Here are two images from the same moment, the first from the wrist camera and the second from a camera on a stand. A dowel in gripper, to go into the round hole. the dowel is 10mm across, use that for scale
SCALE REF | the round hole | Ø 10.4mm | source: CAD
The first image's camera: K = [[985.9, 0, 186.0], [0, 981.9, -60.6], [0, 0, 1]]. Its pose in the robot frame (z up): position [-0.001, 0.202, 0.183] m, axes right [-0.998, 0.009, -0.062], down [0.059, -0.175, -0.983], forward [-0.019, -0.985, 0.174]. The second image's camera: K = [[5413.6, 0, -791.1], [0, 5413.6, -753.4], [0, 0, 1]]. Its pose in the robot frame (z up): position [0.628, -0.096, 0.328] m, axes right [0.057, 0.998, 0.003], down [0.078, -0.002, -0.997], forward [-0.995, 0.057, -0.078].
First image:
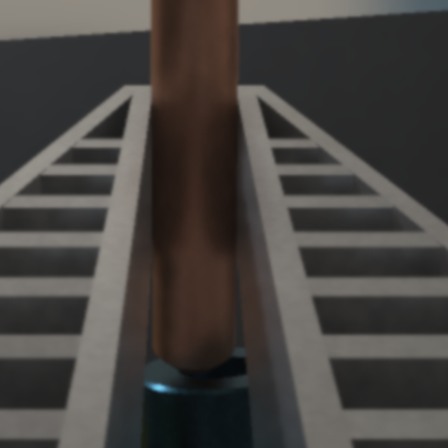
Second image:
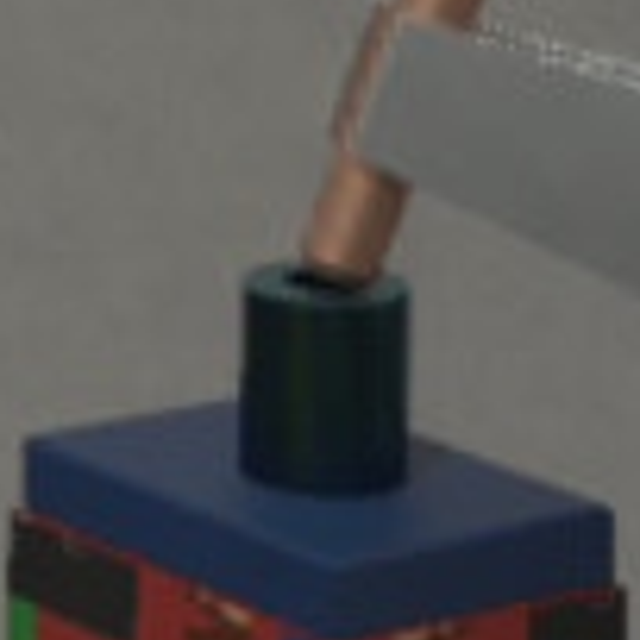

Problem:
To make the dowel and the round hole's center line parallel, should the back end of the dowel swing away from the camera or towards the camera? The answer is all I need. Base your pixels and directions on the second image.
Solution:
Towards
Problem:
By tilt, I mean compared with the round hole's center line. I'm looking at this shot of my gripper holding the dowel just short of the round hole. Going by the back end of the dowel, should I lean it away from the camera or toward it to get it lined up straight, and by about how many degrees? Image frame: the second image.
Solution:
Toward the camera, 9°
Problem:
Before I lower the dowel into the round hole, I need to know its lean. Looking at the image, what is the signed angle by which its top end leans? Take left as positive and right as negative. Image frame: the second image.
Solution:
-19°
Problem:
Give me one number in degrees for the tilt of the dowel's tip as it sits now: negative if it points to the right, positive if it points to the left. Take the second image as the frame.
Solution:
+19°
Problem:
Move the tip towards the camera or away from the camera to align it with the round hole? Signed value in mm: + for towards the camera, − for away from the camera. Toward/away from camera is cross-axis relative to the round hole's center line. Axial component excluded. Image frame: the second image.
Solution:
-3
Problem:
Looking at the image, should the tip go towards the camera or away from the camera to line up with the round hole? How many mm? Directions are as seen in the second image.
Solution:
3 mm away
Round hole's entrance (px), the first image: [220, 367]
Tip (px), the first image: [194, 357]
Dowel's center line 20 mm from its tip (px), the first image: [194, 204]
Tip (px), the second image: [333, 277]
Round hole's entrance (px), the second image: [326, 280]
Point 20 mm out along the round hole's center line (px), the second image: [330, 117]
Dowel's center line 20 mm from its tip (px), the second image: [392, 121]
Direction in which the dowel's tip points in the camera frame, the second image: [-0.35, 0.94, 0.00]
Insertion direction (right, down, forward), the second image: [0.00, 1.00, 0.08]
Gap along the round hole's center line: 1 mm
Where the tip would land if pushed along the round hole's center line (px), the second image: [333, 287]
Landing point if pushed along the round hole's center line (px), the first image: [194, 368]
